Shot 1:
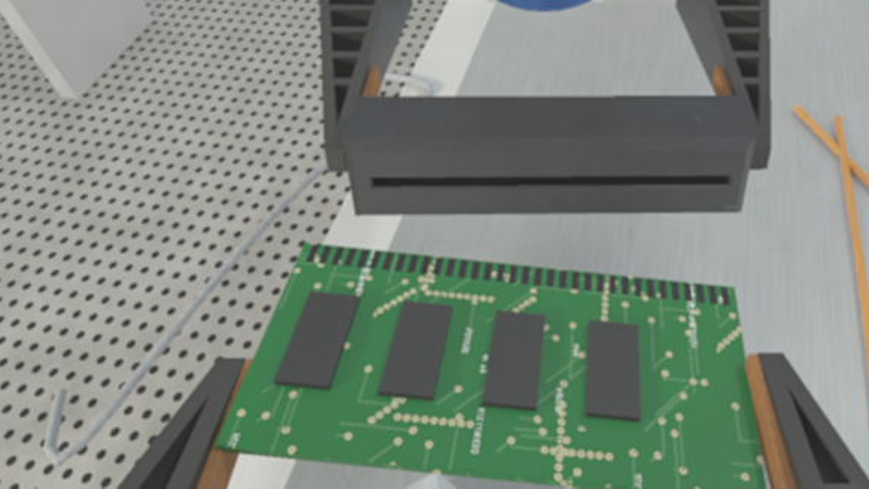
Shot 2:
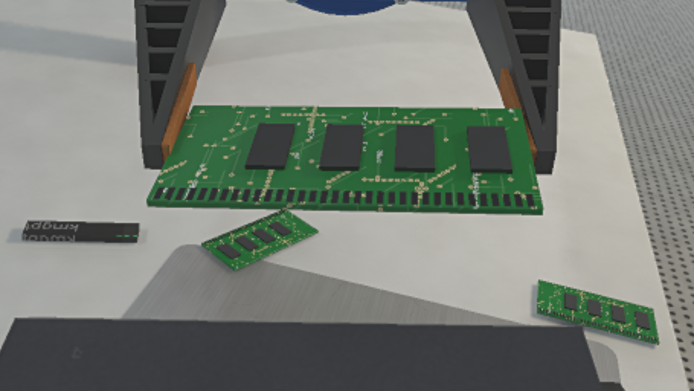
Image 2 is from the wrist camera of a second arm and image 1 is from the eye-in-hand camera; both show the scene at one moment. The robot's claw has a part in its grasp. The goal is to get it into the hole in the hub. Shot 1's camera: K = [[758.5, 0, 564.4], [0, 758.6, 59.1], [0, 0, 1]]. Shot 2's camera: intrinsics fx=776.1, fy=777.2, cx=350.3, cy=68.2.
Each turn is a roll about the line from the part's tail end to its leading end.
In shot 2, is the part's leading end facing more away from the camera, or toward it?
Toward
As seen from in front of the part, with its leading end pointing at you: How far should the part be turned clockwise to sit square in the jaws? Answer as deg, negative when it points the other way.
3
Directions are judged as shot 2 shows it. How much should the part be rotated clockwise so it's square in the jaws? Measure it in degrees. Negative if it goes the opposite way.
3
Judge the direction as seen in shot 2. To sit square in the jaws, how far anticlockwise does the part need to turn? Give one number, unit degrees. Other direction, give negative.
-3
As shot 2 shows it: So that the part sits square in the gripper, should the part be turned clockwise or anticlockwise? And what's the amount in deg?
3 degrees clockwise
